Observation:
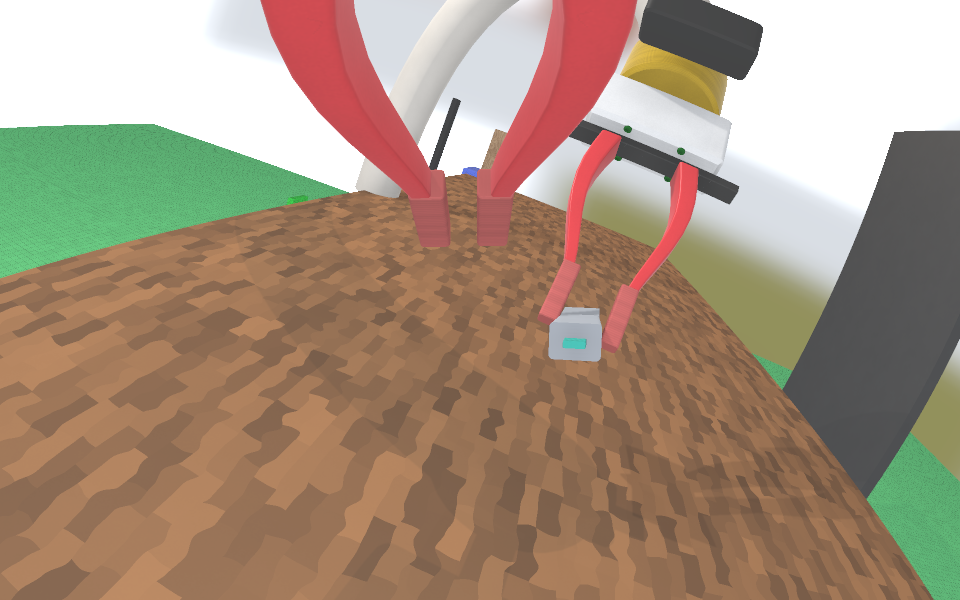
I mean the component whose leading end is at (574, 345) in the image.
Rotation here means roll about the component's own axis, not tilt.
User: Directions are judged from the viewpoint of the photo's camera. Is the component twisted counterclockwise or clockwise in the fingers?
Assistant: Counterclockwise
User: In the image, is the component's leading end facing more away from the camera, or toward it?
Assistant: Toward
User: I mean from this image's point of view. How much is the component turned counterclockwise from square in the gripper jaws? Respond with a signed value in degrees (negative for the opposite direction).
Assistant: 21.2
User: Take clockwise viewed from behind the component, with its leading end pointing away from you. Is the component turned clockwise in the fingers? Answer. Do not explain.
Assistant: Yes
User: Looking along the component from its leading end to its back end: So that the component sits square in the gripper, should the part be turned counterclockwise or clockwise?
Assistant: Clockwise
